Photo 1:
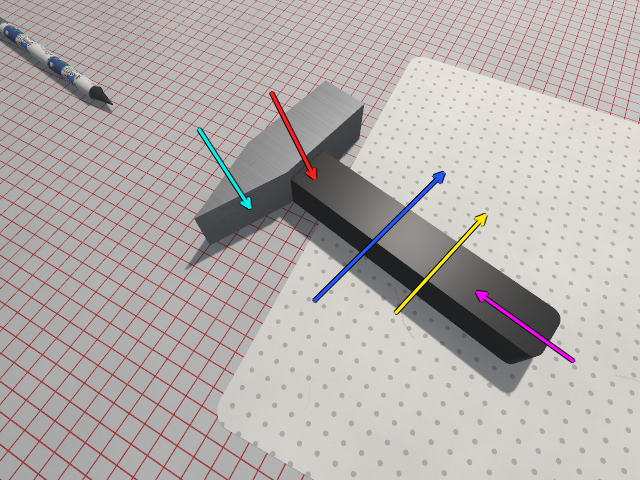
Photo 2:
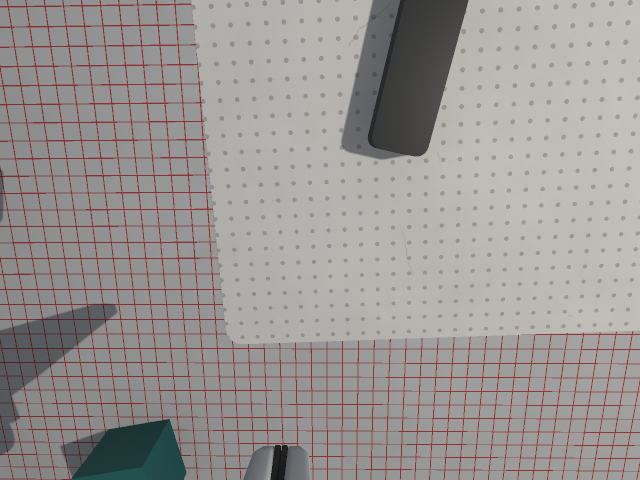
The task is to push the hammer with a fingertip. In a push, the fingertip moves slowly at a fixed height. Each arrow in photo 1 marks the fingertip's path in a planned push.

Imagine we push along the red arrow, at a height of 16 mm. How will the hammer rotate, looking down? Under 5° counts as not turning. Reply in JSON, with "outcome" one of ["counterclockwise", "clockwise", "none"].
{"outcome": "clockwise"}
